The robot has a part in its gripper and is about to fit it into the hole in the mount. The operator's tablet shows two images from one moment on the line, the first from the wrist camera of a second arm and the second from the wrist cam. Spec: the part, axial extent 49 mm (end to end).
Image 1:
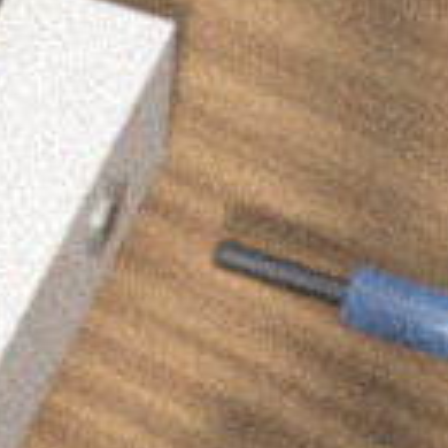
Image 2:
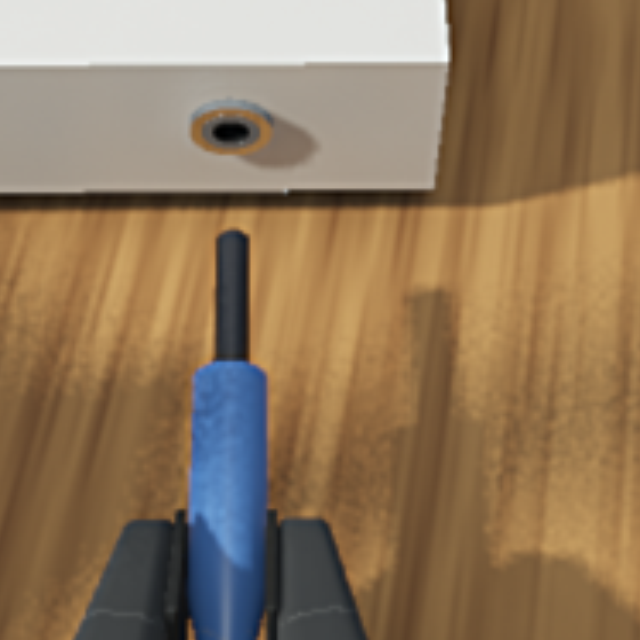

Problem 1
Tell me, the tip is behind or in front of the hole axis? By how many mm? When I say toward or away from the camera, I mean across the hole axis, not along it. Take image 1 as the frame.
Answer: 0 mm
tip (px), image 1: (216, 252)
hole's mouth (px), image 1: (110, 221)
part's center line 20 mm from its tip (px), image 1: (365, 300)
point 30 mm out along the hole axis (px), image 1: (330, 293)
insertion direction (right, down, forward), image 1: [-0.92, -0.30, 0.25]
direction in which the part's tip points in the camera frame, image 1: [-0.92, -0.30, 0.25]
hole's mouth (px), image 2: (230, 132)
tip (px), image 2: (233, 235)
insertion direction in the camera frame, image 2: [-0.01, -0.81, 0.59]
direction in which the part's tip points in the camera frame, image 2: [-0.01, -0.81, 0.59]
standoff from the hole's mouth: 14 mm
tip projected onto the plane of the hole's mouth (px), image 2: (235, 132)
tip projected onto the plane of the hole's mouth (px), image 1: (112, 218)
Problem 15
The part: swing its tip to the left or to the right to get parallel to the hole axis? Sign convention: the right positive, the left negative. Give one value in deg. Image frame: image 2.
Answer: 0
